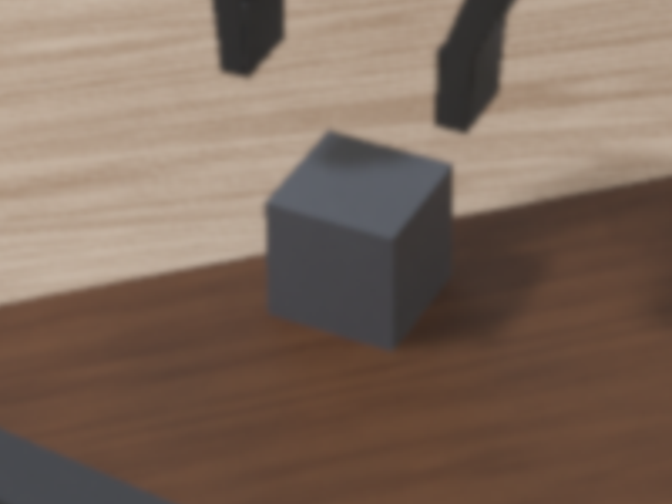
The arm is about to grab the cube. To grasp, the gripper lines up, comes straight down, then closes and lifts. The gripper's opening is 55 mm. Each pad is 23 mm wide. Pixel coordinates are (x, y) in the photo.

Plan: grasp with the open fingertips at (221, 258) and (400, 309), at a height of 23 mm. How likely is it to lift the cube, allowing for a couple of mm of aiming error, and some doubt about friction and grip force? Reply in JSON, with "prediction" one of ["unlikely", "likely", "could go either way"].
{"prediction": "could go either way"}
